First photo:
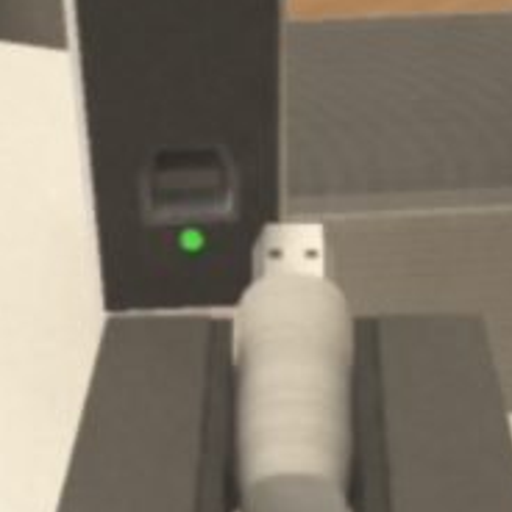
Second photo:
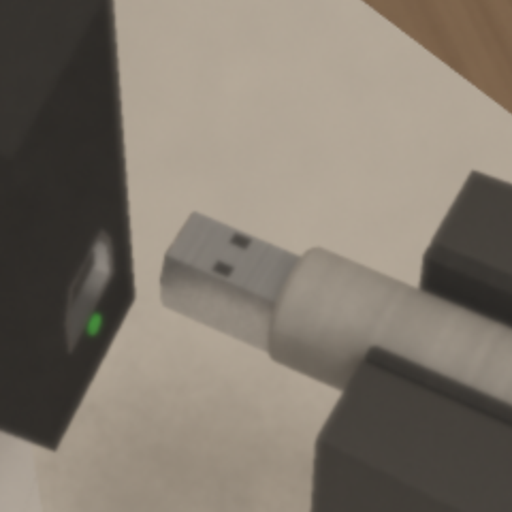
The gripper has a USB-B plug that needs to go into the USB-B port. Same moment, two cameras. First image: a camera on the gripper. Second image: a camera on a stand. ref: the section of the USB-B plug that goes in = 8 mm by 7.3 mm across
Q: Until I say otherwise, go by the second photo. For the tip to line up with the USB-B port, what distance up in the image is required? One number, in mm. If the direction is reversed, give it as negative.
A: -6
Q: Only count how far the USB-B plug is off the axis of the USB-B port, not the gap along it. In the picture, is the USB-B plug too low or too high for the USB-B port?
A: It's too high in the picture.
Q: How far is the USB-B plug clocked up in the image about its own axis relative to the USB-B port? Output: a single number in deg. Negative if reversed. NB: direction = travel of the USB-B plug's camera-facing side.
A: 0
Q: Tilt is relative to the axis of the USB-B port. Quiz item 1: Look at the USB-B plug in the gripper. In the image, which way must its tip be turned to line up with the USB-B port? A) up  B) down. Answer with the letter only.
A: B
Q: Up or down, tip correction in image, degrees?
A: Down 4°
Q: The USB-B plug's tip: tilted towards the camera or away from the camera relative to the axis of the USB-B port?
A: Away
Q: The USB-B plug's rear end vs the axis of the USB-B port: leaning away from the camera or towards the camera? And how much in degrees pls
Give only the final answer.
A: Towards, 2°
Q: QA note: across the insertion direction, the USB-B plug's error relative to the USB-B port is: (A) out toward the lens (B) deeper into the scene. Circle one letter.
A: B
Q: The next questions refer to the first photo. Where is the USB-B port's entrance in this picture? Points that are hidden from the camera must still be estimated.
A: [188, 183]
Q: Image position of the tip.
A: [293, 253]
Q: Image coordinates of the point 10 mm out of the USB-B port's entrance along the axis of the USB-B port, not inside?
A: [192, 235]
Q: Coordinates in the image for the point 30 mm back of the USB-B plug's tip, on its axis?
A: [293, 443]
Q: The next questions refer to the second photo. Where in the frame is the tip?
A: [179, 253]
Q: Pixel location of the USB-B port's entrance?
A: [88, 286]
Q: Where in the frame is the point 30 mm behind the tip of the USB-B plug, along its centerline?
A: [467, 378]
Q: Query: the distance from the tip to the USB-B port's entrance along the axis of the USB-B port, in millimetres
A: 5 mm
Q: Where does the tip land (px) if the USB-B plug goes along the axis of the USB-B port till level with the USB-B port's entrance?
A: [135, 238]
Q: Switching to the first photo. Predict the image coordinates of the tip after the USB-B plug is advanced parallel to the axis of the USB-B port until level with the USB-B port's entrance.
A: [289, 230]
